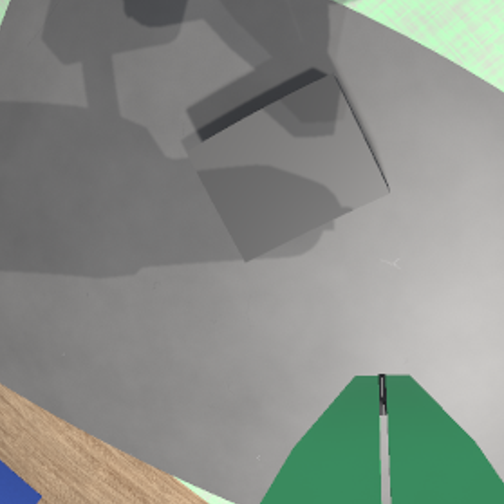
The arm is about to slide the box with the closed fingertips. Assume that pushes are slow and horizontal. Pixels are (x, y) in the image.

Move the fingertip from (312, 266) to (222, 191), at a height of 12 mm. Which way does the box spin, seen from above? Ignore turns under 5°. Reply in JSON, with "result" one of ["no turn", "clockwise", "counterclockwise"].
{"result": "clockwise"}
